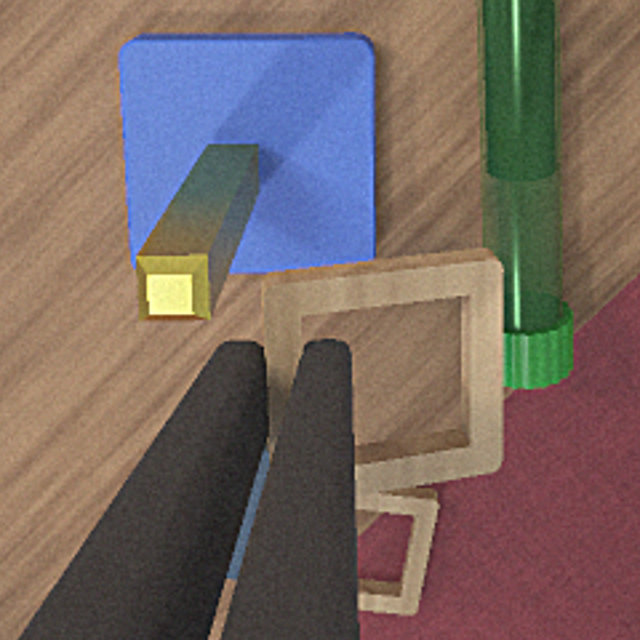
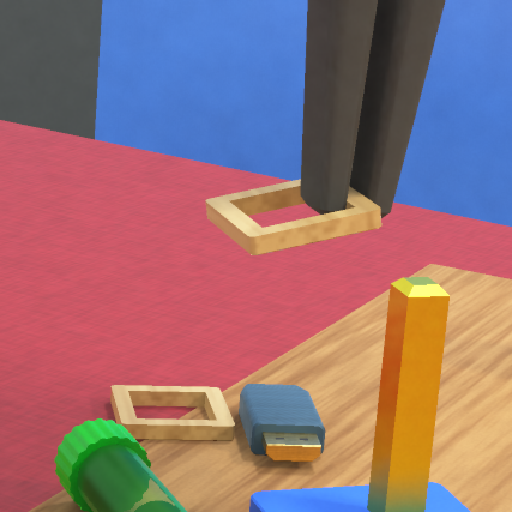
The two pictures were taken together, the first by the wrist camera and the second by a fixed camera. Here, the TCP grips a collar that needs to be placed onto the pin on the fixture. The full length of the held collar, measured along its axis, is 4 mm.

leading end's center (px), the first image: [382, 366]
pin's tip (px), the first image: [170, 294]
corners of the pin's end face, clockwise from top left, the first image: [147, 275], [190, 274], [192, 314], [149, 315]
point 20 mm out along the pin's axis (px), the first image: [132, 369]
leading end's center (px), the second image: [293, 222]
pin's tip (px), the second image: [421, 281]
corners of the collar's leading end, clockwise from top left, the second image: [205, 218], [330, 191], [384, 227], [252, 257]
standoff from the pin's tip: 12.5 mm
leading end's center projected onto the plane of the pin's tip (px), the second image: [288, 277]
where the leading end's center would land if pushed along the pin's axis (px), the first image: [382, 321]

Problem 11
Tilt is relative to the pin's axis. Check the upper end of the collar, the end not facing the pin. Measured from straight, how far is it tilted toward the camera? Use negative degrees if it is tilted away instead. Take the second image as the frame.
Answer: 4.9°

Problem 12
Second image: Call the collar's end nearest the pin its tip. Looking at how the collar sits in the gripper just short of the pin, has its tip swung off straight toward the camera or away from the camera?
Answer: Its tip has swung 4.9° away from the camera.

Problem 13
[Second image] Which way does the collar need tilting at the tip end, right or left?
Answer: Left

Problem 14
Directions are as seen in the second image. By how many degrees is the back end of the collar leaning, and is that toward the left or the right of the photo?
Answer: 10.0°, toward the left.

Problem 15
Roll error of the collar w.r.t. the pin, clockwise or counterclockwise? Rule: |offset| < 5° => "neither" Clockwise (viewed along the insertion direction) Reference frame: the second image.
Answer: neither

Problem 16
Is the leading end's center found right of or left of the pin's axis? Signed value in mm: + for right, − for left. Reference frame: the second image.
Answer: -29.0

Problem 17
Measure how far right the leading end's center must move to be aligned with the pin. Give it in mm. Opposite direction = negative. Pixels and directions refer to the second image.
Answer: 29.0

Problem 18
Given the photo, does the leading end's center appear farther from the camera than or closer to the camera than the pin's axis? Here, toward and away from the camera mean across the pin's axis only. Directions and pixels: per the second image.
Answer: closer

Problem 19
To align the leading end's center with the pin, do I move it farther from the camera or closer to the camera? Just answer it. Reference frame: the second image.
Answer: farther

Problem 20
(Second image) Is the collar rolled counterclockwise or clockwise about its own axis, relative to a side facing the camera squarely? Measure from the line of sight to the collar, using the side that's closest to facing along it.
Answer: counterclockwise

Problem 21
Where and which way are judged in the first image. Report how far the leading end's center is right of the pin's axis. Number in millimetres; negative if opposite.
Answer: 29.9

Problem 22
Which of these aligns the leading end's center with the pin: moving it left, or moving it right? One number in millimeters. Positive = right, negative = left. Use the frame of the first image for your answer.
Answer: -29.9
